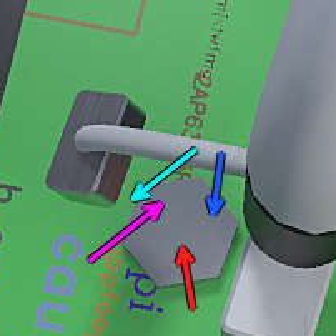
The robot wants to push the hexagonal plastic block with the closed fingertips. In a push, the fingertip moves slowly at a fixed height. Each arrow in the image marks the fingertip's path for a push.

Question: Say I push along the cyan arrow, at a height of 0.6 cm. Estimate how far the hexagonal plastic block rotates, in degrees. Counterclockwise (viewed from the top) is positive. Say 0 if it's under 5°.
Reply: 17
